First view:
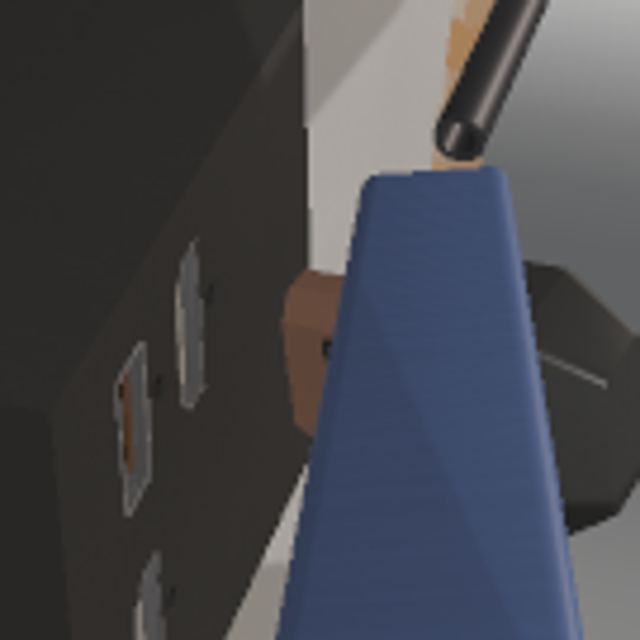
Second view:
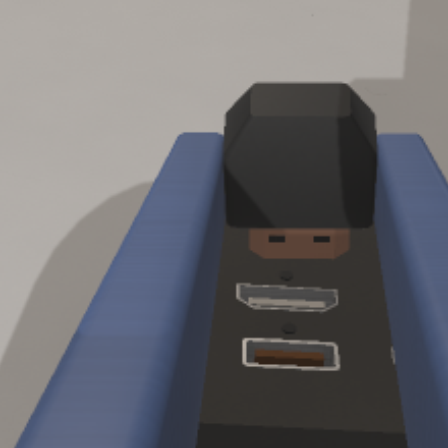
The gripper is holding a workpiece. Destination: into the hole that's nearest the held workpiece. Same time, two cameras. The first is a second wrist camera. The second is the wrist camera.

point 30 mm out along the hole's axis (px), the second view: (309, 122)
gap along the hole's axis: 9.1 mm
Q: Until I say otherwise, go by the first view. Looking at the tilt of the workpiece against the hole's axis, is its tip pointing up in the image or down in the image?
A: up
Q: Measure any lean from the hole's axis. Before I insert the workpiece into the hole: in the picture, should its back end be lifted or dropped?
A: Lifted
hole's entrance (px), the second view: (287, 298)
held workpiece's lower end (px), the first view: (299, 358)
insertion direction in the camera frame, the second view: [-0.09, 0.85, 0.52]
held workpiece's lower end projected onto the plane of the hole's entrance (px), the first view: (189, 340)
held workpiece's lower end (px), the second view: (299, 248)
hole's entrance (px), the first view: (189, 332)
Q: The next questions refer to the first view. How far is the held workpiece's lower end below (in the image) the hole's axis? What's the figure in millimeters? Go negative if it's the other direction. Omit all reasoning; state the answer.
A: 0.6
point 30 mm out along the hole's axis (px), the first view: (559, 393)
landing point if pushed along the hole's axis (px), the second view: (292, 298)
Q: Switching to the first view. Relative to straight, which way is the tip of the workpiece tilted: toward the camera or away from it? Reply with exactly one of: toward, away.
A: away
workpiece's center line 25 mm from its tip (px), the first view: (594, 418)
